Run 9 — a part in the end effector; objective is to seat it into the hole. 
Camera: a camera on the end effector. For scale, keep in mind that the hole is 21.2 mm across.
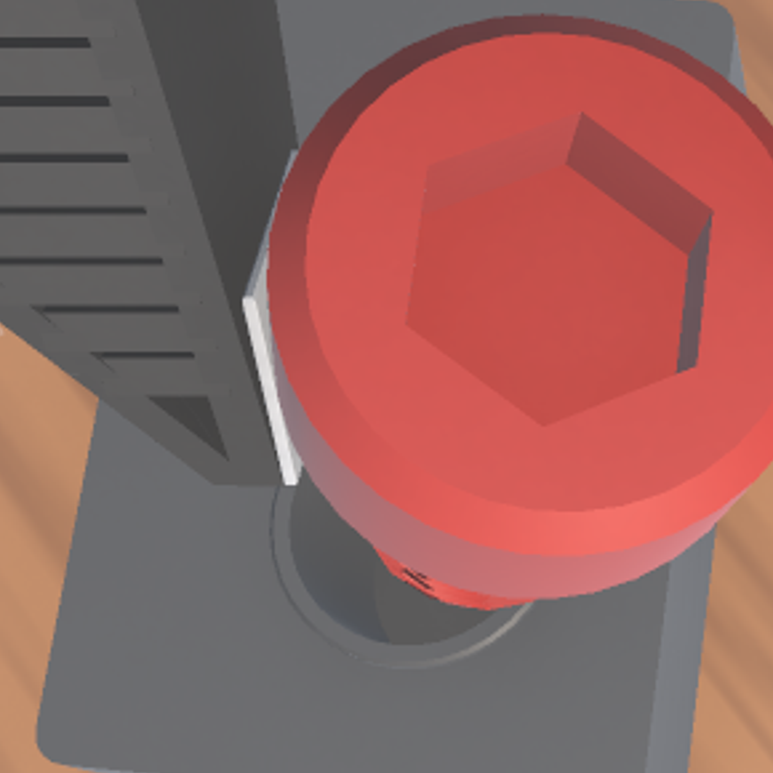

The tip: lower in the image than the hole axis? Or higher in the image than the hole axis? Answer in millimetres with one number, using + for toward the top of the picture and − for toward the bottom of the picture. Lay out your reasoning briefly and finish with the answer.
Tip at [483, 490], hole at [414, 519]
Gap along the axis ≈ 8.3 mm
Pushed straight in, it lands at [501, 510]
Its miss has a component of 8.3 px toward the top of the picture
Scale that way ≈ 11.72 px/mm
Offset = 8.3 / 11.72 = 0.7 mm
So: +0.7
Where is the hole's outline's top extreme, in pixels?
[420, 397]
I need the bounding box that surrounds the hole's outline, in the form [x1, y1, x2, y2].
[289, 397, 540, 645]
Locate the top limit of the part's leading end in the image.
[487, 381]
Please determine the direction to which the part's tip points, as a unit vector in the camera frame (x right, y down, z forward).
[-0.22, 0.24, 0.94]
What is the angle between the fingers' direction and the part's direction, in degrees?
36°
